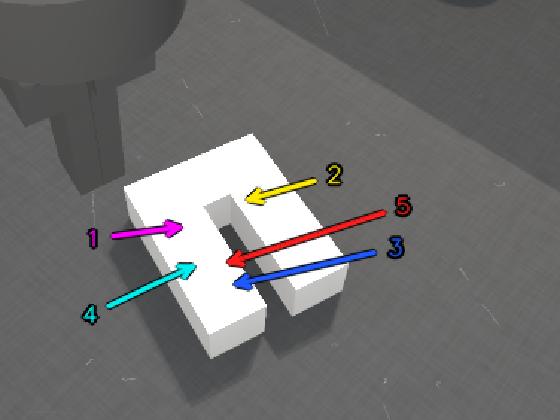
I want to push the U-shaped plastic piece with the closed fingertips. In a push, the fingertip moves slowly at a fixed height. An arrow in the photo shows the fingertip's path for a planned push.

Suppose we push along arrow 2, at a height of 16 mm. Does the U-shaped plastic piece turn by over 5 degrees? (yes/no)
yes
